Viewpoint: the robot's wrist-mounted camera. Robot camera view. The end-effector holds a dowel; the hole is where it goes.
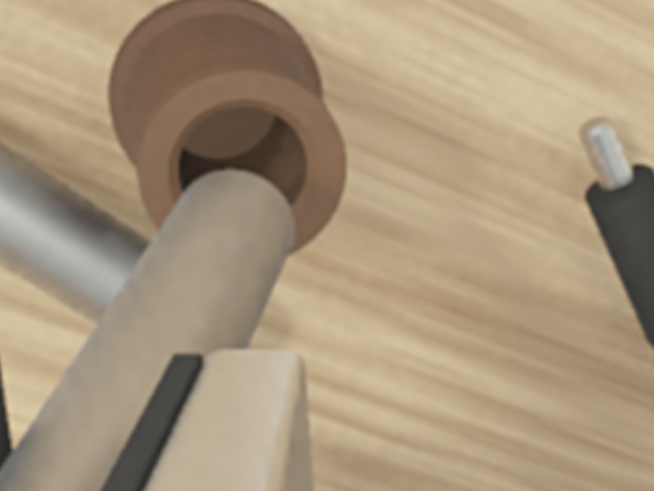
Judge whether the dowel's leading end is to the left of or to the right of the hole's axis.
left
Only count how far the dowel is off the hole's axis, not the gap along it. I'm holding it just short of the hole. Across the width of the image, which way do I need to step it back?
To the right.
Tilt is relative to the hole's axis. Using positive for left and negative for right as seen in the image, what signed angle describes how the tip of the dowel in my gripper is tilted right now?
-17.4°
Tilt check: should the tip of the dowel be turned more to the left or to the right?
left
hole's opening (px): (244, 171)
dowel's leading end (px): (235, 226)
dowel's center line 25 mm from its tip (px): (184, 319)
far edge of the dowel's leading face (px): (252, 280)
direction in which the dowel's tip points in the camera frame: [0.00, -0.36, 0.93]
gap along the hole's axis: 11.0 mm
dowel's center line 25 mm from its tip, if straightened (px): (262, 312)
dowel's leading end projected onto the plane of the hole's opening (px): (224, 195)
